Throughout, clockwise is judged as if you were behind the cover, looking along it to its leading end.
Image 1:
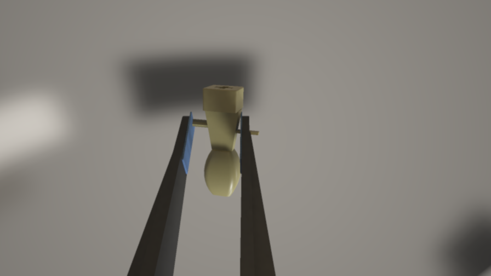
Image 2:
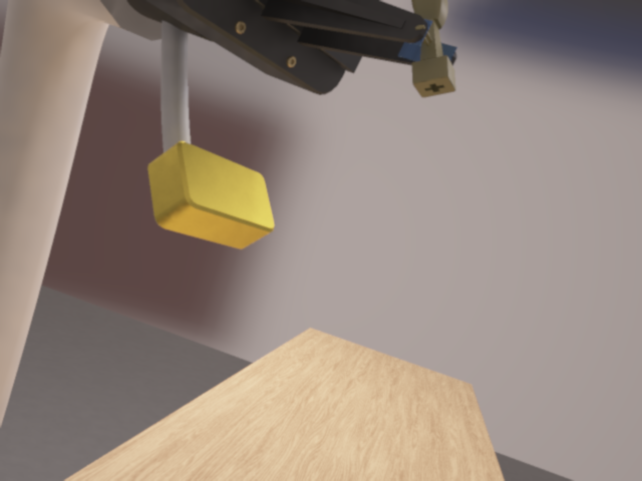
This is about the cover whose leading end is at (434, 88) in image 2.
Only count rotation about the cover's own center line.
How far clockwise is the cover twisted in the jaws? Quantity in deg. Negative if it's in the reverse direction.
-11.8

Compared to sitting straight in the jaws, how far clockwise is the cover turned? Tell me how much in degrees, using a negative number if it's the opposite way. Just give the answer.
-11.8
